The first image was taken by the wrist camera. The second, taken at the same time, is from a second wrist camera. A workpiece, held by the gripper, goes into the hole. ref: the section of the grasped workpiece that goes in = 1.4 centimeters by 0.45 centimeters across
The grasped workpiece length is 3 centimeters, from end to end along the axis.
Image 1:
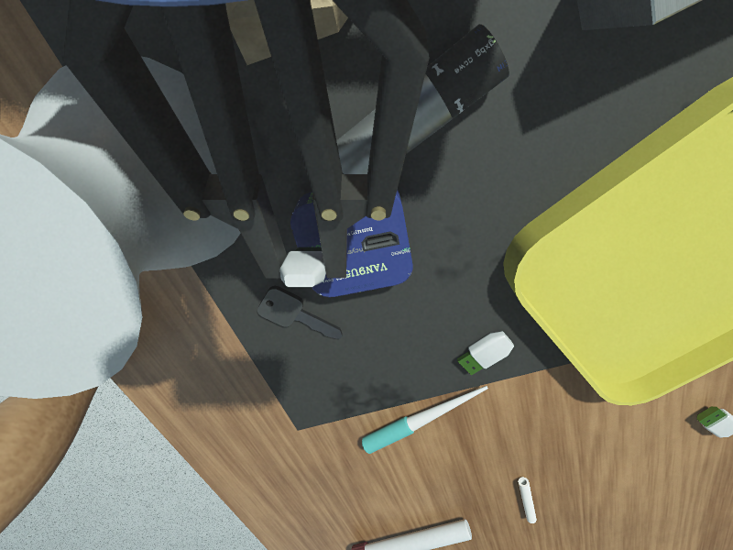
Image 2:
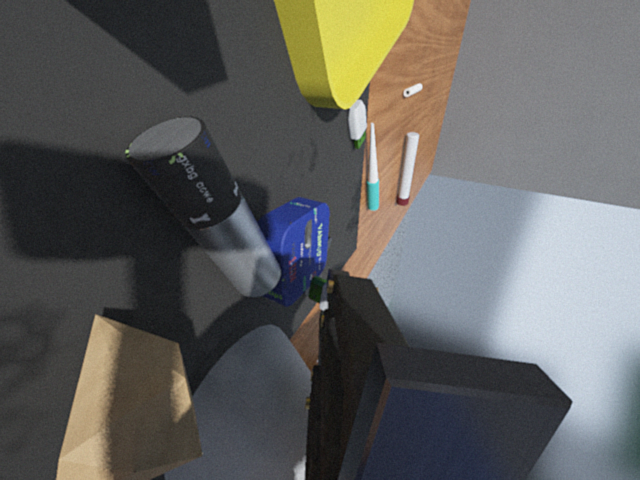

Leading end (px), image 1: (311, 251)
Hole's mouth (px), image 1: (380, 241)
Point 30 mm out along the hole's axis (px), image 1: (383, 274)
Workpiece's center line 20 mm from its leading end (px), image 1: (304, 269)
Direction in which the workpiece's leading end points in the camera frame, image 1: [0.00, -0.43, 0.90]
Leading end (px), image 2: (311, 287)
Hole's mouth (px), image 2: (308, 235)
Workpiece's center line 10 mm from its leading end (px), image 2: (326, 294)
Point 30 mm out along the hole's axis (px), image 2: (362, 251)
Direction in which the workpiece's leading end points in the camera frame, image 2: [-0.82, -0.31, 0.48]
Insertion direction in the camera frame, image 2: [-0.87, -0.27, 0.40]
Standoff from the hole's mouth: 5.1 mm
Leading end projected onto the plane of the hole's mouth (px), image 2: (303, 284)
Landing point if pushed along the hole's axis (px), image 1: (312, 246)
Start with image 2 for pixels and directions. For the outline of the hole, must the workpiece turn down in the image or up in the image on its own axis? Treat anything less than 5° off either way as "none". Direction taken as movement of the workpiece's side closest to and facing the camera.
Down
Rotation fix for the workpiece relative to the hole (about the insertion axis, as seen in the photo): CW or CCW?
CCW
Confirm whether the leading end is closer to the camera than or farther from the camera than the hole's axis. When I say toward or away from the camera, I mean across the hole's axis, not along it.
Farther
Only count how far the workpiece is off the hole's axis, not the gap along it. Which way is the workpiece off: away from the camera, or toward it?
away
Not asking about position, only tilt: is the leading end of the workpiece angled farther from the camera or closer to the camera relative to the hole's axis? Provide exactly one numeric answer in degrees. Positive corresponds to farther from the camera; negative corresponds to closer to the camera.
4
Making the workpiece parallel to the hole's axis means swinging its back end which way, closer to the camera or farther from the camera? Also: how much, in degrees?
4° farther
